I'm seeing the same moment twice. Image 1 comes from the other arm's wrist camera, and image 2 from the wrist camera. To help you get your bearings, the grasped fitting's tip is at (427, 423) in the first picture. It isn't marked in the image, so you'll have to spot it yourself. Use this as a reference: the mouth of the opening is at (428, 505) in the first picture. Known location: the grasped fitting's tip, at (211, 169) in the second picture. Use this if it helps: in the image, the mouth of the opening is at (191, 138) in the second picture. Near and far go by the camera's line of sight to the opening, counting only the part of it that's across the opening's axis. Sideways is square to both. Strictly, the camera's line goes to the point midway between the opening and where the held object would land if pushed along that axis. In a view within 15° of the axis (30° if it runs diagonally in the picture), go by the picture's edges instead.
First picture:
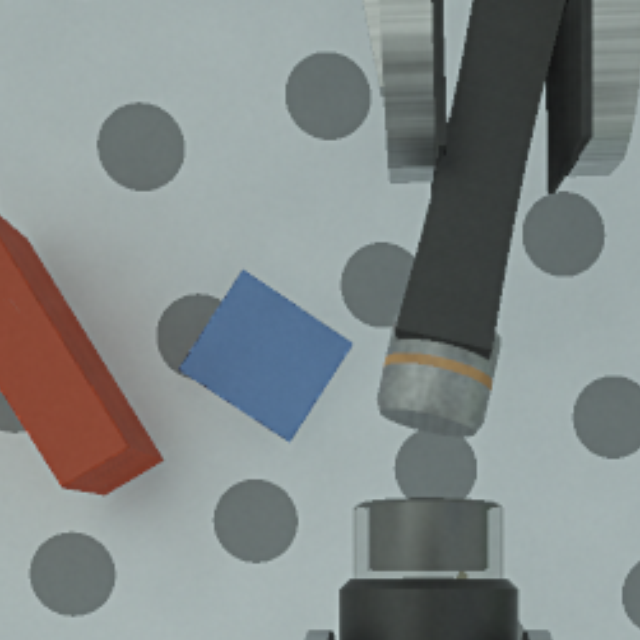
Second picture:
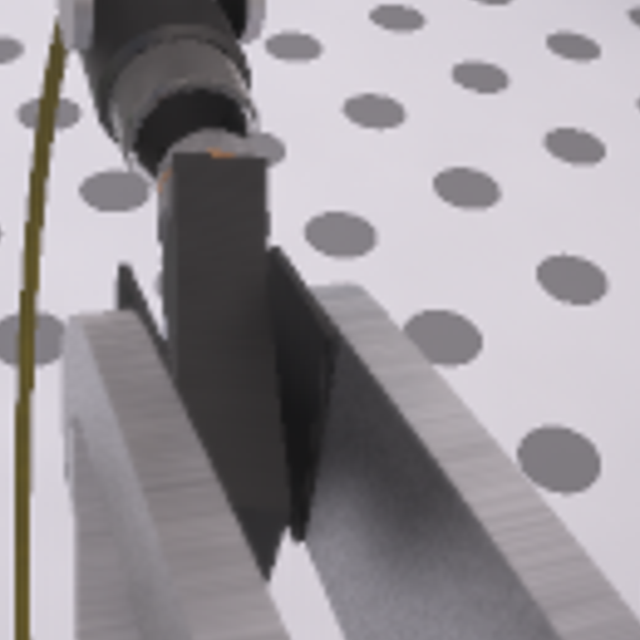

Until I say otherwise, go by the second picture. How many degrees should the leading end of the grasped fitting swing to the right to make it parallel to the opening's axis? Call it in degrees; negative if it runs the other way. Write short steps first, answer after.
Leading end at (211, 169)
30 mm back along its center line: (215, 380)
If it were straight, that would be at (288, 378)
The difference has a component of 68.3 px to the left
At about 11.45 px/mm, that's 68.3 / 11.45 = 6.0 mm
Its tail end leans asin(6.0 / 30) = 12° that way, so its leading end points to the right
=> -12
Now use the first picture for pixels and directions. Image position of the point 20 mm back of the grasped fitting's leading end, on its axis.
(468, 235)
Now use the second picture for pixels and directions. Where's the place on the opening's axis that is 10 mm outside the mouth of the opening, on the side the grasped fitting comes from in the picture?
(212, 194)
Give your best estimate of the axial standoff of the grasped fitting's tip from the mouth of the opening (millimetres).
8.3
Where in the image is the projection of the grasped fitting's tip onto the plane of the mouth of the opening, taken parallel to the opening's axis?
(194, 123)
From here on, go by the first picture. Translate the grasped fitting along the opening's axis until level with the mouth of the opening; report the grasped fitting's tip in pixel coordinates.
(427, 503)
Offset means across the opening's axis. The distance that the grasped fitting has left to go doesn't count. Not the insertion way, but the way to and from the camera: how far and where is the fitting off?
2.0 mm too close to the camera
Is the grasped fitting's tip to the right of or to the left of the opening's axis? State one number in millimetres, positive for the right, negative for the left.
-0.1
